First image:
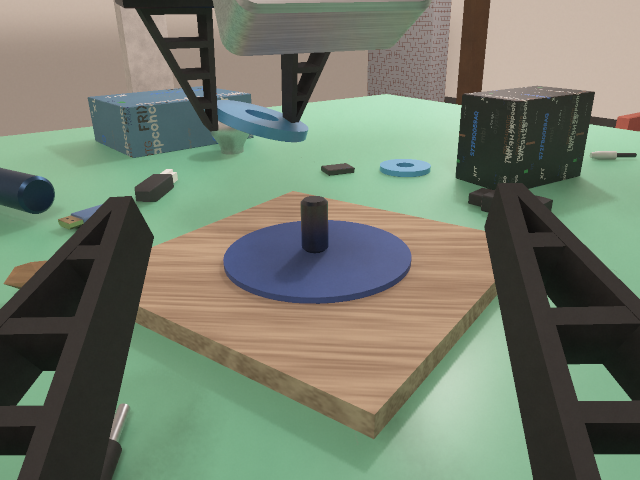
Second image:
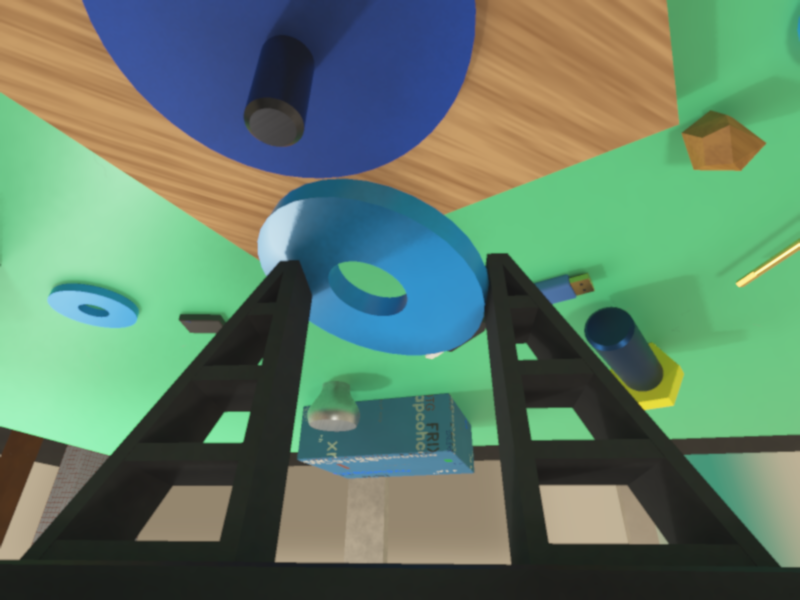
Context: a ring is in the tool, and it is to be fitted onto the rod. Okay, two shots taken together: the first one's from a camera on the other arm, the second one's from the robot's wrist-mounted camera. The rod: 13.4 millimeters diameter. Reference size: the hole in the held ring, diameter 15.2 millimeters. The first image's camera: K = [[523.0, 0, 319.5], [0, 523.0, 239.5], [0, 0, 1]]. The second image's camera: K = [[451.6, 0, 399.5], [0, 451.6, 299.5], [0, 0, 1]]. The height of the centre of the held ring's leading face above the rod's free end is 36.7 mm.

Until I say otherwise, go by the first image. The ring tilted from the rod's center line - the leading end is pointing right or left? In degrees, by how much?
17° left
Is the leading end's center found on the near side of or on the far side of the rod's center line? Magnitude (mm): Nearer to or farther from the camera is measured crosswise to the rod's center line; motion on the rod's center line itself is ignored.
5.2 mm to the near side
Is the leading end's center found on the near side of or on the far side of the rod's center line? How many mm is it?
5.2 mm to the near side
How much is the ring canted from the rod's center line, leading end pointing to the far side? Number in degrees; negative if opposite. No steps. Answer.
1
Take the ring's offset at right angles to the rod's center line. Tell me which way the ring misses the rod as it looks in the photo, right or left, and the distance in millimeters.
Left, 23.7 millimeters
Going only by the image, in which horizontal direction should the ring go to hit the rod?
Rightward
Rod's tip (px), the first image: (314, 199)
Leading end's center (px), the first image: (259, 125)
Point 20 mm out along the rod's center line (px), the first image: (313, 158)
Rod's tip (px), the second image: (273, 128)
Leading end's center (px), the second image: (375, 271)
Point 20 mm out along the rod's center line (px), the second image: (258, 195)
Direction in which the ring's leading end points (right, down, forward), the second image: [0.28, -0.77, 0.57]
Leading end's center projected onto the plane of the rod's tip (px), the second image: (381, 137)
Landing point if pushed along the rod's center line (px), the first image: (264, 204)
